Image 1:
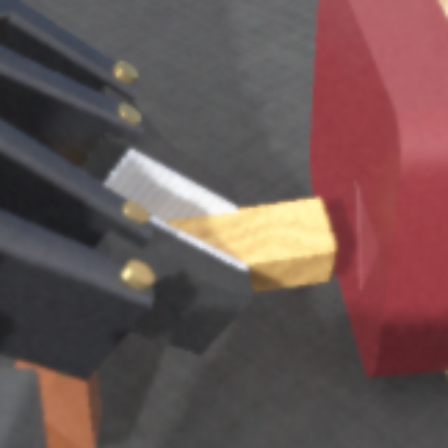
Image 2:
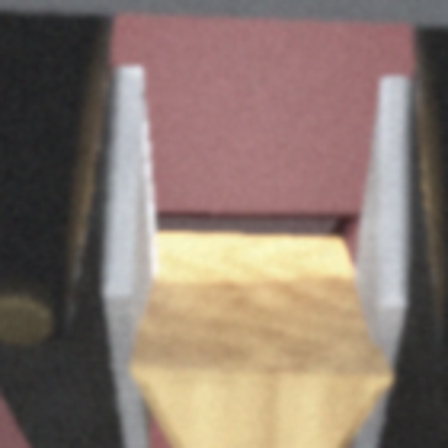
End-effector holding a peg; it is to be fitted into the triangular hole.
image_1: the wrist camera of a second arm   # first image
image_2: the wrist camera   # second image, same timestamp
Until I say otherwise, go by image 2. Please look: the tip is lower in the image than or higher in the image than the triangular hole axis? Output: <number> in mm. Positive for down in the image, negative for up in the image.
0

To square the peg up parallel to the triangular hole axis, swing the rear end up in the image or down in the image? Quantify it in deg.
Up, 5 degrees

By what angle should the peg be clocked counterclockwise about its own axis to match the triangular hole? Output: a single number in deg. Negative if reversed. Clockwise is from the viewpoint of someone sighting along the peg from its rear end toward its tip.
2

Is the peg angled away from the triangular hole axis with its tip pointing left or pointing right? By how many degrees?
Left, 1 degree
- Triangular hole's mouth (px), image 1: (364, 241)
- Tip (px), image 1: (331, 243)
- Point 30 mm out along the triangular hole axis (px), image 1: (204, 251)
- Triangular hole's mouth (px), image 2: (245, 284)
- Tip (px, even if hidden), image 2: (247, 289)
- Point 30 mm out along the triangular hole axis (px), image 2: (247, 324)
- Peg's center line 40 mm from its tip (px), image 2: (255, 409)
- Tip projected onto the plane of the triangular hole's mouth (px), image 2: (247, 282)
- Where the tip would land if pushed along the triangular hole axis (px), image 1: (364, 240)
